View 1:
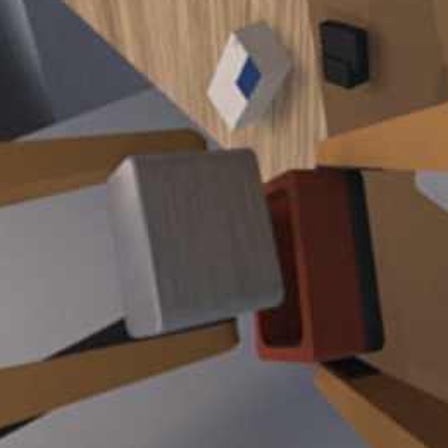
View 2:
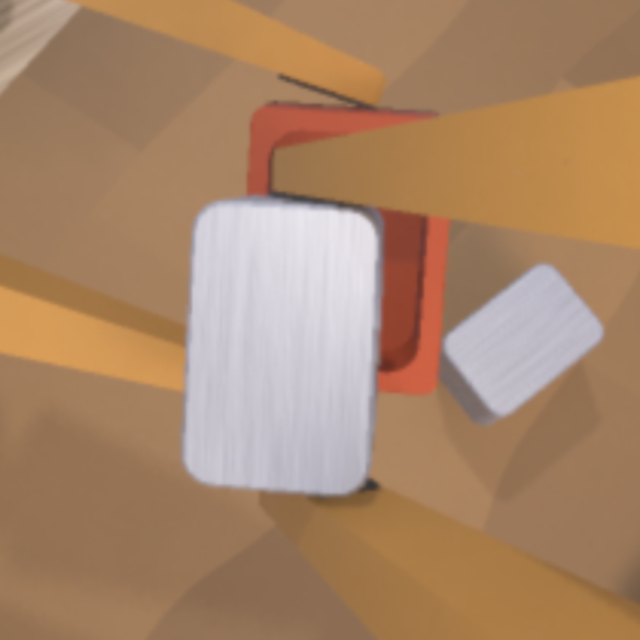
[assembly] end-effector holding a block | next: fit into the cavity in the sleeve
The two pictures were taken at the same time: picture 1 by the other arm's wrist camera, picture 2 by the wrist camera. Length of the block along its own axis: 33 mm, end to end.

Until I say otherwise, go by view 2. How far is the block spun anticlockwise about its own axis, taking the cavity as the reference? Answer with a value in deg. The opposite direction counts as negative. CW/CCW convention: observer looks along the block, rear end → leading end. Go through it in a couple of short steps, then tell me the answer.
Across its leading end, its midline runs from [225, 312] to [376, 322]
Matched to the cavity, that would run from [225, 311] to [376, 324]
So it's rolled about 1° anticlockwise
Answer: +1
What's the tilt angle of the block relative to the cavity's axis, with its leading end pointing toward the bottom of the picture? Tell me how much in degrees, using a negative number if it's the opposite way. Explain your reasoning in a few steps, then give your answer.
Leading end at [300, 317]
30 mm back along its center line: [282, 344]
If it were straight, that would be at [292, 366]
The difference has a component of 21.3 px toward the top of the picture
At about 6.46 px/mm, that's 21.3 / 6.46 = 3.3 mm
Its rear end leans asin(3.3 / 30) = 6° that way, so its leading end points toward the bottom of the picture
Answer: +6
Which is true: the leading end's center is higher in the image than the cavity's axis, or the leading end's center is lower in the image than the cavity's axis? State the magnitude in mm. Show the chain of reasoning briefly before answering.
Leading end at [300, 317], cavity at [344, 252]
Gap along the axis ≈ 9.8 mm
Pushed straight in, it lands at [302, 304]
Its miss has a component of 53.4 px toward the bottom of the picture
Scale that way ≈ 5.26 px/mm
Offset = 53.4 / 5.26 = 10.2 mm
Answer: 10.2 mm lower
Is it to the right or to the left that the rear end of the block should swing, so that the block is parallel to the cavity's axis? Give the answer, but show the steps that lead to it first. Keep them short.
Leading end at [300, 317]
30 mm back along its center line: [282, 344]
If it were straight, that would be at [292, 366]
The difference has a component of 10.3 px to the left
At about 6.57 px/mm, that's 10.3 / 6.57 = 1.6 mm
Its rear end leans asin(1.6 / 30) = 3° that way, so its leading end points to the right
Answer: Right
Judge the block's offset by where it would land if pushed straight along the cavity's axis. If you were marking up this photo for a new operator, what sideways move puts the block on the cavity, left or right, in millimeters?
Right, 7.8 mm
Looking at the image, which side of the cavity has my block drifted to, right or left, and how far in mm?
Left, 7.8 mm
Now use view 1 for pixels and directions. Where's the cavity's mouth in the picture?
[273, 268]
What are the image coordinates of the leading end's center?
[248, 230]
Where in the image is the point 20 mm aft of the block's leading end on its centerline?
[180, 241]
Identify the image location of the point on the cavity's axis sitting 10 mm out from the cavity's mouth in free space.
[241, 271]
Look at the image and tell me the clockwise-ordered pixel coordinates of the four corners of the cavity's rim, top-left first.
[248, 203], [288, 183], [305, 348], [260, 347]
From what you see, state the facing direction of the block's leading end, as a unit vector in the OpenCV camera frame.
[0.82, -0.08, 0.56]
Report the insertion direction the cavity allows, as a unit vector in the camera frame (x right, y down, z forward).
[0.87, 0.01, 0.49]
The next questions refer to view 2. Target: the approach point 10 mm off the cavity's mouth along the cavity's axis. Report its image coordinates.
[344, 262]
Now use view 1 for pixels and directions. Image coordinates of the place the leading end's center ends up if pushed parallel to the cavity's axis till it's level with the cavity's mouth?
[280, 229]
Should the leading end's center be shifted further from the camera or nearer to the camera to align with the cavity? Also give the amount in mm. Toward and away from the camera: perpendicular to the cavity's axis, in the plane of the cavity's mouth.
6.0 mm further
